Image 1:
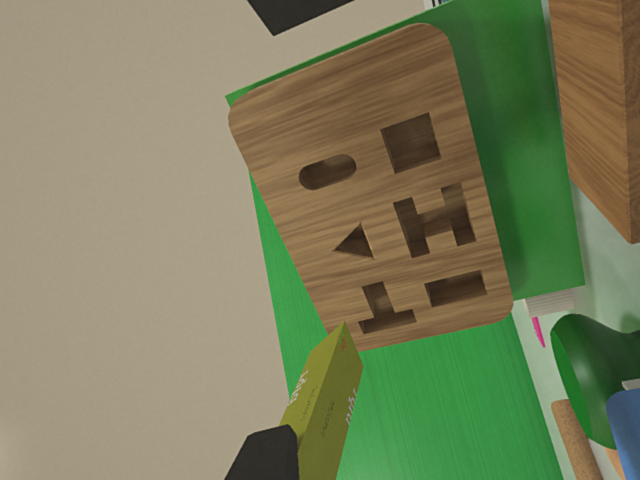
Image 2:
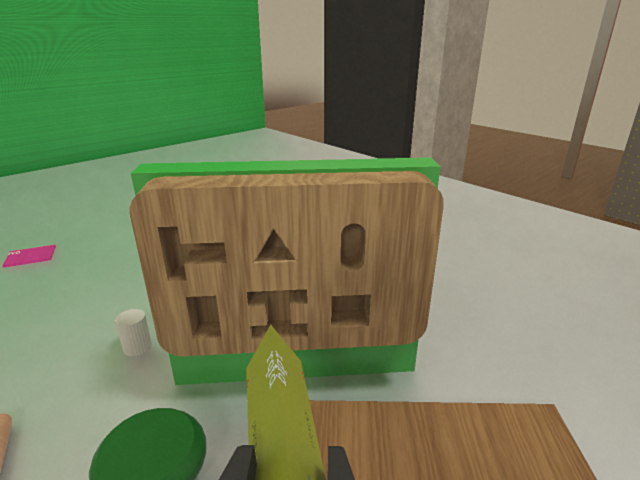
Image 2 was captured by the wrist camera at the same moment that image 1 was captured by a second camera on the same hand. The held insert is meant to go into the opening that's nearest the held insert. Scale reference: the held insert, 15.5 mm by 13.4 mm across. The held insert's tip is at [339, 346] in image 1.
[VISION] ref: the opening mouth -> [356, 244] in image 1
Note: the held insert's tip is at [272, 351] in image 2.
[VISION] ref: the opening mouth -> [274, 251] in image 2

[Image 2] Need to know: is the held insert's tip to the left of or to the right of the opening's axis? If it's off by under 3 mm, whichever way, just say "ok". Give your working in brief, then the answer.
Leading end at [272, 351], opening at [274, 251]
Gap along the axis ≈ 60.4 mm
Pushed straight in, it lands at [277, 249]
Its miss has a component of 2.4 px to the right
Scale that way ≈ 2.48 px/mm
Offset = 2.4 / 2.48 = 1.0 mm
=> ok
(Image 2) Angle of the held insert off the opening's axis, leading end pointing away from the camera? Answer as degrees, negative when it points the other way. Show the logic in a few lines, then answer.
If it were straight, the held insert would be seen about 42° from end-on
It's seen about 36° from end-on
Its tail end leans 42 - 36 = 6° nearer to the camera, so its leading end points further from the camera
=> 6
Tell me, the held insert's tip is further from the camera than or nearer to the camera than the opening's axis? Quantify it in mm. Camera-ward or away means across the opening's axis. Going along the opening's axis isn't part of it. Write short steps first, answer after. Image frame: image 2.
Image 2: leading end at [272, 351], opening at [274, 251]
Image 1: leading end at [339, 346], opening at [356, 244]
Let g be the gap along the axis, d the offset away from image 2's camera, and s the offset to the right in image 2
s ≈ 1.0 mm
In image 2 it looks 28.3 mm out along the axis: 0.48 g + 0.88 d - 0.01 s = 28.3
In image 1 it looks 28.6 mm out along the axis: 0.48 g - 0.31 d - 0.82 s = 28.6
Solving: g = 60.7 mm, d = -0.9 mm
=> nearer, 0.9 mm
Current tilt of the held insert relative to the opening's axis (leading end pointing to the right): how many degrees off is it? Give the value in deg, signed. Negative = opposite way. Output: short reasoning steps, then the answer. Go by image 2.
Leading end at [272, 351]
30 mm back along its center line: [282, 435]
If it were straight, that would be at [268, 445]
The difference has a component of 13.5 px to the right
At about 4.6 px/mm, that's 13.5 / 4.6 = 2.9 mm
Its tail end leans asin(2.9 / 30) = 6° that way, so its leading end points to the left
=> -6
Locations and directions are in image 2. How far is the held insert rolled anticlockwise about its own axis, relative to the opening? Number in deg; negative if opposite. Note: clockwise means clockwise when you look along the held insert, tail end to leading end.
1
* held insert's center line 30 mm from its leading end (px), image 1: [310, 432]
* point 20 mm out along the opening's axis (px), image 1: [352, 271]
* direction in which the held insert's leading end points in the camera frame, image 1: [0.24, -0.39, 0.89]
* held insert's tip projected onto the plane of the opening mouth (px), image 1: [353, 242]
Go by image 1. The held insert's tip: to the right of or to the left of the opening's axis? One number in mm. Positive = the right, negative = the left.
-1.1
